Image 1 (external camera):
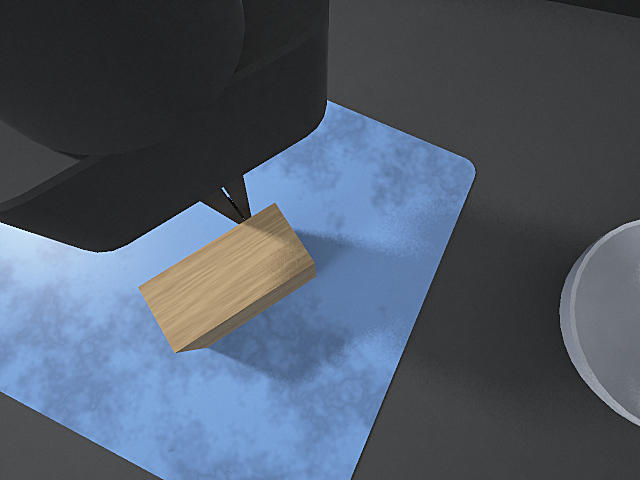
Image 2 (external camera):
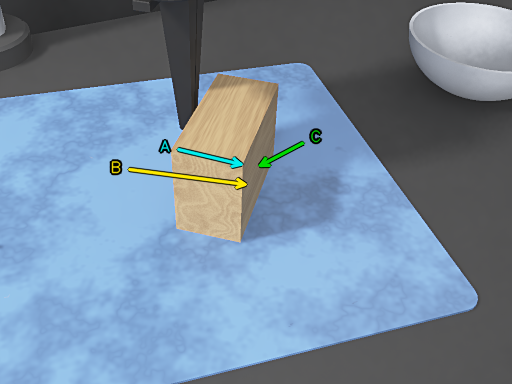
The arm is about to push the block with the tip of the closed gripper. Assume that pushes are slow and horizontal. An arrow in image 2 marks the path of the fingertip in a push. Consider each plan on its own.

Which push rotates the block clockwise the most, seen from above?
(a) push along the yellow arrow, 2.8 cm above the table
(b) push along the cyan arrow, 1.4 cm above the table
(b)
